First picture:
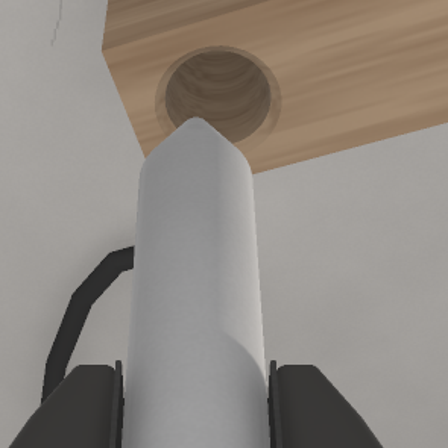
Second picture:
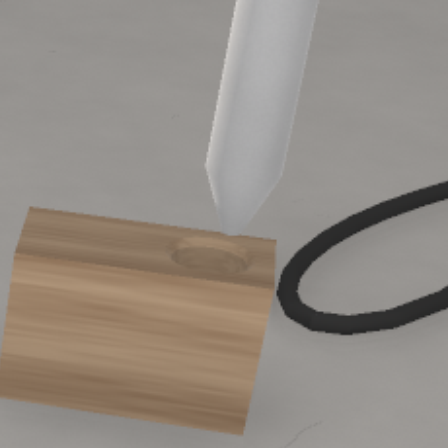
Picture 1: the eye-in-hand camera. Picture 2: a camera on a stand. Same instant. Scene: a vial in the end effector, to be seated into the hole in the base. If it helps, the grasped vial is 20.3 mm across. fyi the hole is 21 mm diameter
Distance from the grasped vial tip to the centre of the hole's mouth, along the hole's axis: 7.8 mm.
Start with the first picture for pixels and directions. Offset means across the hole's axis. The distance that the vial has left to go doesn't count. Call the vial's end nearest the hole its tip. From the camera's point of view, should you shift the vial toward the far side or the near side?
The near side

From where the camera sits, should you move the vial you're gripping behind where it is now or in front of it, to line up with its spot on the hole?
In front

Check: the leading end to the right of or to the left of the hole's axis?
Left

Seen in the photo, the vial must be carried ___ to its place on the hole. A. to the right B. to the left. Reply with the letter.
A

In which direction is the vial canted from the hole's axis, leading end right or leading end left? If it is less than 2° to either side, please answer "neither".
neither

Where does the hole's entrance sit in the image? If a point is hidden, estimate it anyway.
(218, 104)

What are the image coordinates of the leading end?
(195, 129)

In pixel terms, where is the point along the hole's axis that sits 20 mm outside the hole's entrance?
(219, 160)

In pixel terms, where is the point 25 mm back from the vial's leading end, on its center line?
(195, 204)

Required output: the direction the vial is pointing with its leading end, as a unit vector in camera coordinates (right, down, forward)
[0.00, -0.70, 0.72]

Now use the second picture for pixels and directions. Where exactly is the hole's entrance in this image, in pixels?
(210, 255)

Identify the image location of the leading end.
(231, 232)

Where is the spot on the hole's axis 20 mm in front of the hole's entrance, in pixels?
(223, 188)

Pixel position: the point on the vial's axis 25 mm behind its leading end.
(248, 146)

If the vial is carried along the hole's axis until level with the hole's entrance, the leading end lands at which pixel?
(226, 258)

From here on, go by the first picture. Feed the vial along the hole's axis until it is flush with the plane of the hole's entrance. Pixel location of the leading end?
(195, 108)
